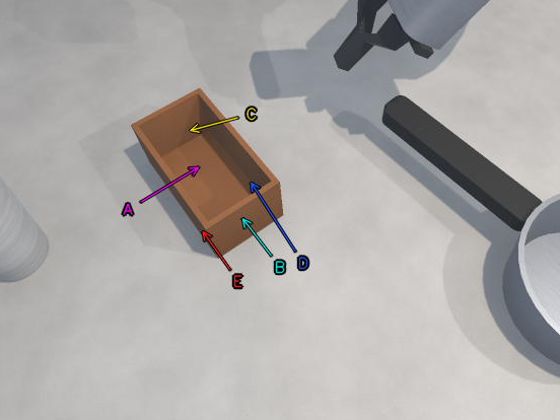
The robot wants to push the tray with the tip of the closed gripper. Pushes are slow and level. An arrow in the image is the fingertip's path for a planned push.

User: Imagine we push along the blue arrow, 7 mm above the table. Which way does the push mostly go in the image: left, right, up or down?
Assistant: up

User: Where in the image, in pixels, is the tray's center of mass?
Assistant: (209, 174)

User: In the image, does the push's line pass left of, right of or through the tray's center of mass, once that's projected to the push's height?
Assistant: Right of it

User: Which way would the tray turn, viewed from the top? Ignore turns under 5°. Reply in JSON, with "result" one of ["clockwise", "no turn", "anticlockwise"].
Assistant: {"result": "anticlockwise"}
